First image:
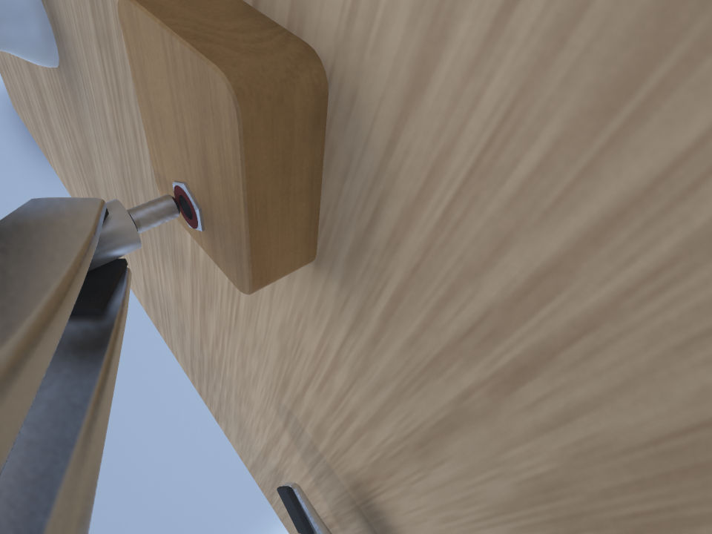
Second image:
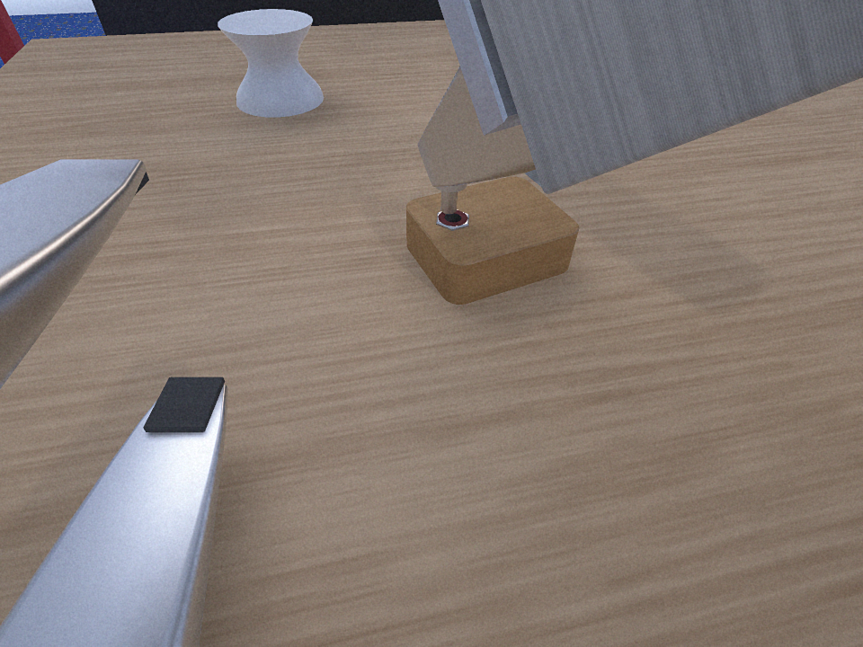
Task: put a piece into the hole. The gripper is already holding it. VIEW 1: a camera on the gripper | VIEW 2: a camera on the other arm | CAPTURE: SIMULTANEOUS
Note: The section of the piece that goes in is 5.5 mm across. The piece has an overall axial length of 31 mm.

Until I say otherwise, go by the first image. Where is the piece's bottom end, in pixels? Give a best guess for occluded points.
[175, 204]
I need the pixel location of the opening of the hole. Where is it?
[185, 207]
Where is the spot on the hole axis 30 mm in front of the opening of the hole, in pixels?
[40, 265]
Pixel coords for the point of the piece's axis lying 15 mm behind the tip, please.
[109, 231]
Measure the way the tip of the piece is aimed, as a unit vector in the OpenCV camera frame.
[0.74, -0.44, 0.51]
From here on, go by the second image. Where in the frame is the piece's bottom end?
[448, 211]
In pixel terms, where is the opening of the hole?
[452, 217]
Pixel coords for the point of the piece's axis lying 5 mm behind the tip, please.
[449, 199]
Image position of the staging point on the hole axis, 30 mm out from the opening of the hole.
[458, 132]
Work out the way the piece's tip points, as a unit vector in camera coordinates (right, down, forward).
[-0.02, 0.69, 0.72]
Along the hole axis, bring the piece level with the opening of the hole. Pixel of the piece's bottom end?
[448, 214]
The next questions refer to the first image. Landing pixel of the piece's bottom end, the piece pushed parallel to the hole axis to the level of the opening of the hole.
[180, 202]
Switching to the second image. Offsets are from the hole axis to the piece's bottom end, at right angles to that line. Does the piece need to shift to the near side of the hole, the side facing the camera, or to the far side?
near
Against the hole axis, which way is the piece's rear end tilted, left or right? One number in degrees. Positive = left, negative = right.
0
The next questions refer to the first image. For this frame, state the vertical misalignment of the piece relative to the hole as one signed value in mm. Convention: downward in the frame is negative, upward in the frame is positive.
+1 mm
